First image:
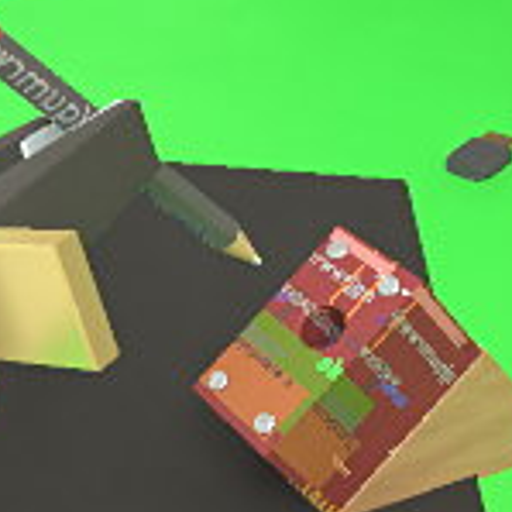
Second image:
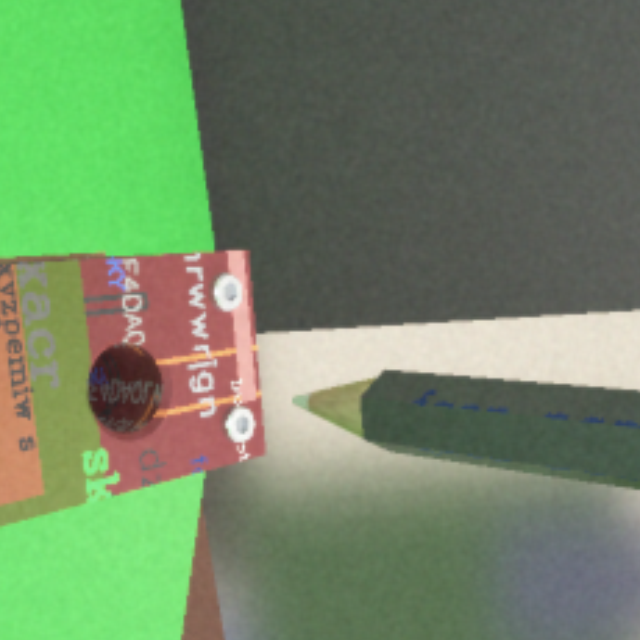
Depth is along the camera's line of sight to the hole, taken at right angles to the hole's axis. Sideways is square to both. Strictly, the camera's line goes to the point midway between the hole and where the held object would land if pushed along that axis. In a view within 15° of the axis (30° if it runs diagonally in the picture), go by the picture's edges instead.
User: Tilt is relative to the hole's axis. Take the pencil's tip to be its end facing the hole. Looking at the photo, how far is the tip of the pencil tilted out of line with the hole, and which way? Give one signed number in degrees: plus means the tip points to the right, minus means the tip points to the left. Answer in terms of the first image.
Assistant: 5°
